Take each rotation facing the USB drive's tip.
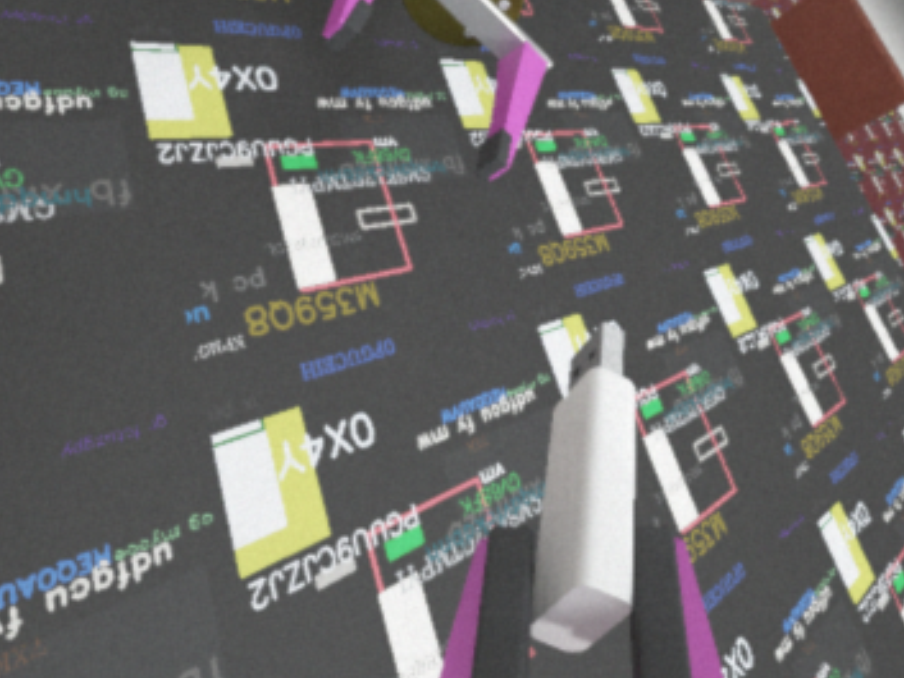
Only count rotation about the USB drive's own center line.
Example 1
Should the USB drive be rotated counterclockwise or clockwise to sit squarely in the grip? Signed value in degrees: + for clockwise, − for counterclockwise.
+31
